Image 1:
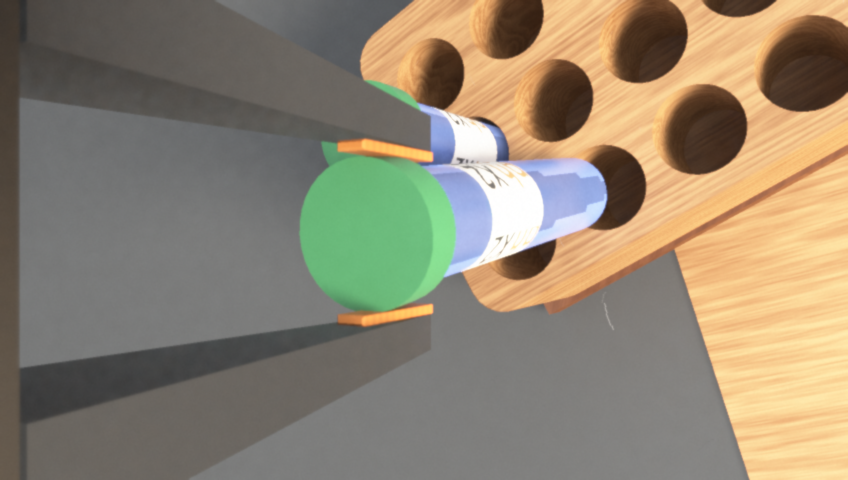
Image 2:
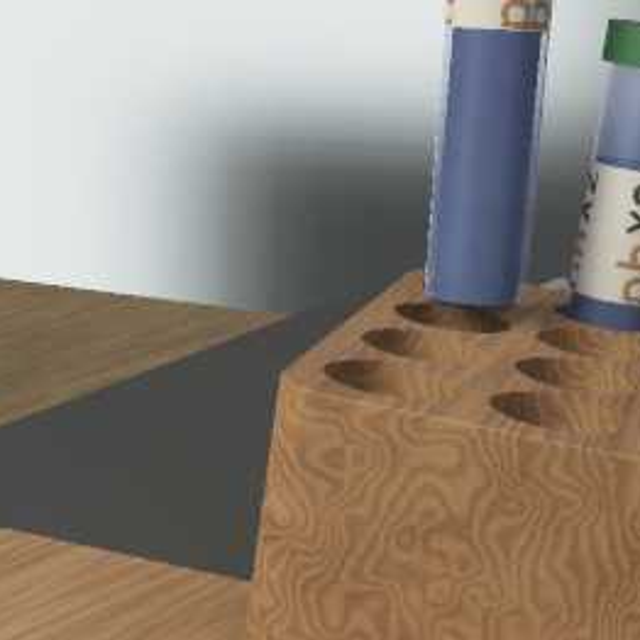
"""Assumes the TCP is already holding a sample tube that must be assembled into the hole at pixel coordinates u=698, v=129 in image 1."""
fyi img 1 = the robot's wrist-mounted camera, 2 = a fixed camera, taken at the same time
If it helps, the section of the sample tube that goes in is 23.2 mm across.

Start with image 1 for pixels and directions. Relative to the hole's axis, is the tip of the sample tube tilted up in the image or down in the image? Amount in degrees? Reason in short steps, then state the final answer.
Tip at (571, 194)
50 mm back along its center line: (513, 205)
If it were straight, that would be at (511, 185)
The difference has a component of 20.0 px down in the image
At about 3.85 px/mm, that's 20.0 / 3.85 = 5.2 mm
Its back end leans asin(5.2 / 50) = 6° that way, so its tip points up in the image
Answer: 6° up
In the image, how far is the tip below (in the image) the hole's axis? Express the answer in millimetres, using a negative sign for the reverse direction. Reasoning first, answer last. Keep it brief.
Tip at (571, 194), hole at (698, 129)
Gap along the axis ≈ 2.5 mm
Pushed straight in, it lands at (573, 194)
Its miss has a component of 59.9 px down in the image
Scale that way ≈ 3.24 px/mm
Offset = 59.9 / 3.24 = 18.5 mm
Answer: 18.5
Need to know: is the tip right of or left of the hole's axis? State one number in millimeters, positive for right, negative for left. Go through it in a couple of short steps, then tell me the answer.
Tip at (571, 194), hole at (698, 129)
Gap along the axis ≈ 2.5 mm
Pushed straight in, it lands at (573, 194)
Its miss has a component of 124.8 px left
Scale that way ≈ 3.27 px/mm
Offset = 124.8 / 3.27 = 38.2 mm
Answer: -38.2
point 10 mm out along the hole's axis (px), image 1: (692, 125)
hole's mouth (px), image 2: (424, 345)
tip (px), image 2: (473, 302)
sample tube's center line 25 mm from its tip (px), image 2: (483, 192)
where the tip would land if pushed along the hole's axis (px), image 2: (472, 312)
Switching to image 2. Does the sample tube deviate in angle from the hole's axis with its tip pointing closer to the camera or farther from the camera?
closer
